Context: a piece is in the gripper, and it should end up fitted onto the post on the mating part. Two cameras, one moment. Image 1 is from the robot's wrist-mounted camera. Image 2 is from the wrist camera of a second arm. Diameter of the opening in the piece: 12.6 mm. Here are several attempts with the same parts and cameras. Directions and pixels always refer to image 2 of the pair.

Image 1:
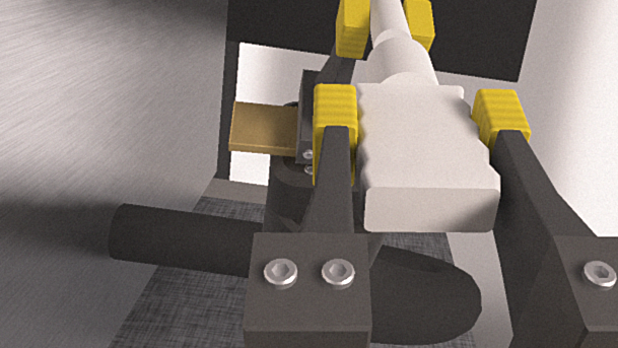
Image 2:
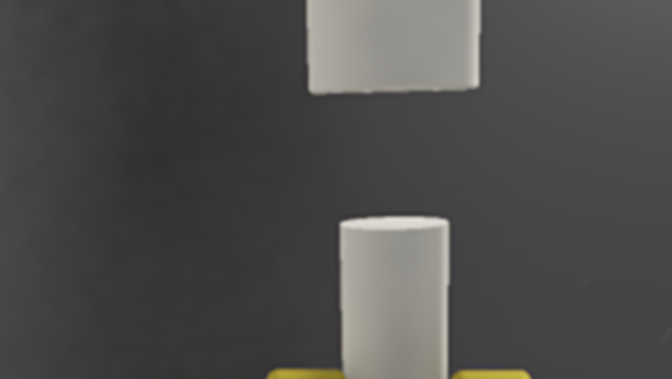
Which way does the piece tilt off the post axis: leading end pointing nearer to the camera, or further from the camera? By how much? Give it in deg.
0°
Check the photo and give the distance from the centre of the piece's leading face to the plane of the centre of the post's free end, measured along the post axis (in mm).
14 mm

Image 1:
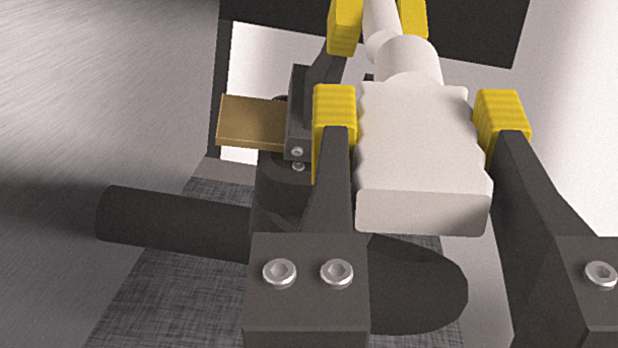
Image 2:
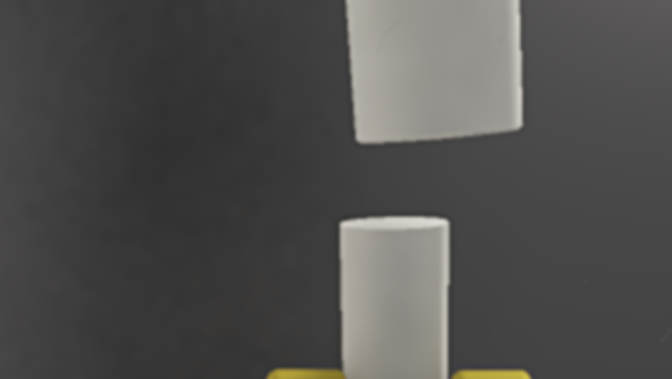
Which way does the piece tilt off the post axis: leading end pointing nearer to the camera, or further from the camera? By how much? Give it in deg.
Further, 1°
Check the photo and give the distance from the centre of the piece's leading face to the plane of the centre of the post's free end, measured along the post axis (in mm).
10 mm

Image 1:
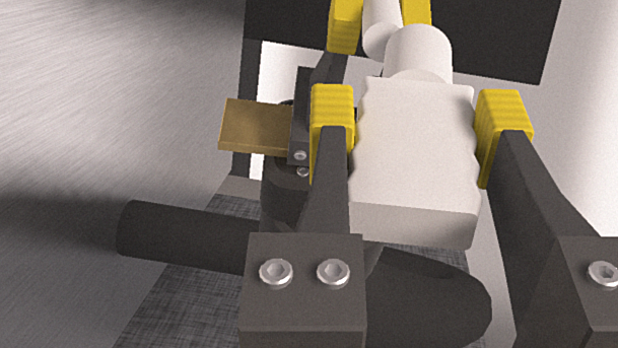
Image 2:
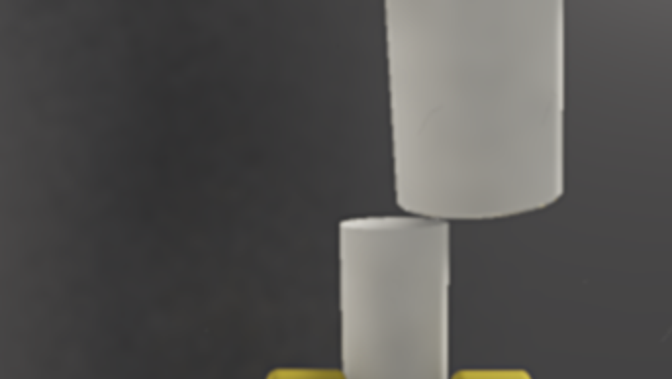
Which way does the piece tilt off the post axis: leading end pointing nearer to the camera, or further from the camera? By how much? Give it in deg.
Further, 9°
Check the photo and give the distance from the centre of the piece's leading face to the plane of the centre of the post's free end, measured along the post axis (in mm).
3 mm

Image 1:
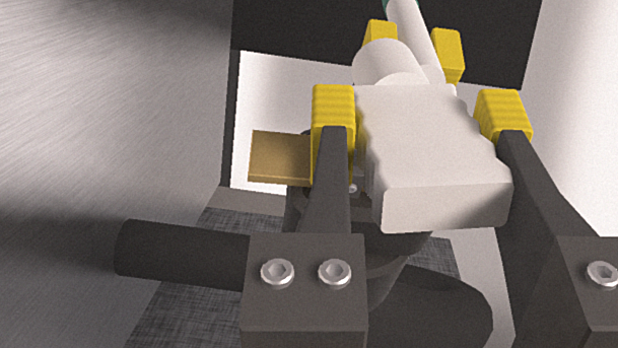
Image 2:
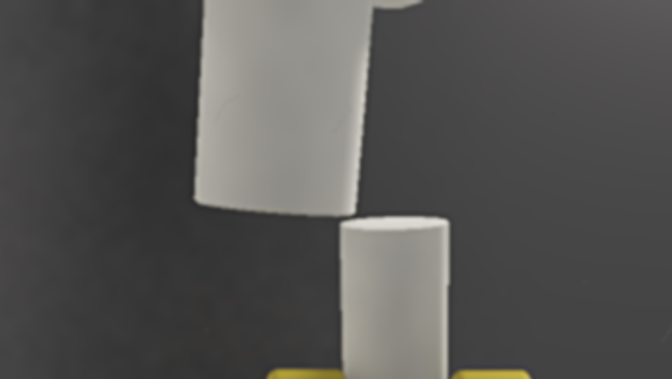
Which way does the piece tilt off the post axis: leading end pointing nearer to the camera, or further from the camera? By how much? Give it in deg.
Nearer, 2°
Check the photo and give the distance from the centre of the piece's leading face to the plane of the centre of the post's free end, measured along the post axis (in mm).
2 mm
